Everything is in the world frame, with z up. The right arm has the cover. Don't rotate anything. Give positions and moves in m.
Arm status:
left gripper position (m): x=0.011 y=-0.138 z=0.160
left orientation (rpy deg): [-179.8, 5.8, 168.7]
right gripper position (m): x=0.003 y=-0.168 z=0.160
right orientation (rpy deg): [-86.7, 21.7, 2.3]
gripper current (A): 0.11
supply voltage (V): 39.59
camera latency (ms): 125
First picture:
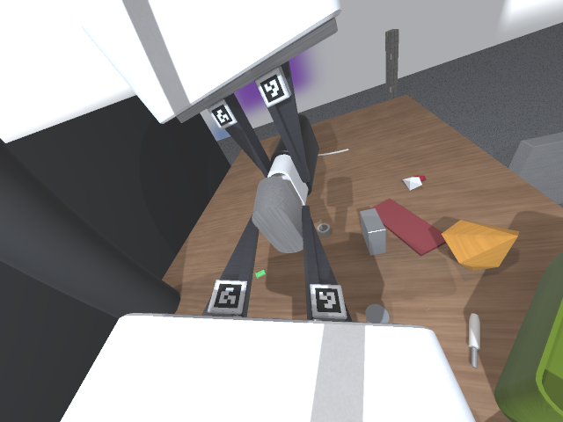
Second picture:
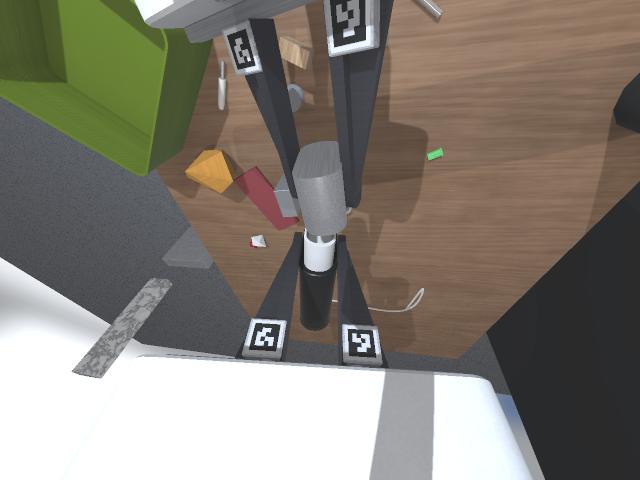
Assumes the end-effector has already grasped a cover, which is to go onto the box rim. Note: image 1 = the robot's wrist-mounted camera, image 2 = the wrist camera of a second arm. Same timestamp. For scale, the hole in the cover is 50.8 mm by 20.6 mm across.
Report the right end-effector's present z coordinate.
0.160 m
